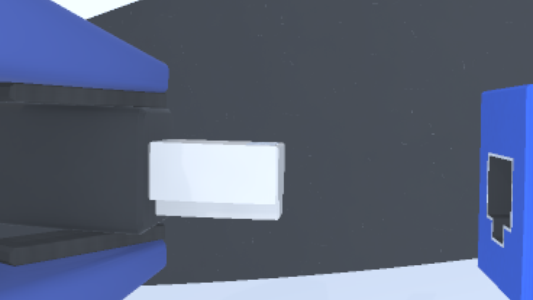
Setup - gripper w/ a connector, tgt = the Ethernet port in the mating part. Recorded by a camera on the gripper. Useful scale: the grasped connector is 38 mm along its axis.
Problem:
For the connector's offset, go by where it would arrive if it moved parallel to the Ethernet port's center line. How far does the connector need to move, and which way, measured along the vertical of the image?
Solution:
1.8 mm toward the bottom

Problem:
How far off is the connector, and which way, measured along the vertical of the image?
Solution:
1.8 mm toward the top

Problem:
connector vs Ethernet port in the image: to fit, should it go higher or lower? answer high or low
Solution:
low

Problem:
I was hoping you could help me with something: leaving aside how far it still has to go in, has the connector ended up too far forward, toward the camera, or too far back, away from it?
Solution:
back

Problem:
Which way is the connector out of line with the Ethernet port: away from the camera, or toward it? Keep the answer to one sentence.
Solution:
It is out of line away from the camera.

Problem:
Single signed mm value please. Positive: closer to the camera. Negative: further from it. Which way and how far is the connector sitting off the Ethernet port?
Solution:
-7.9
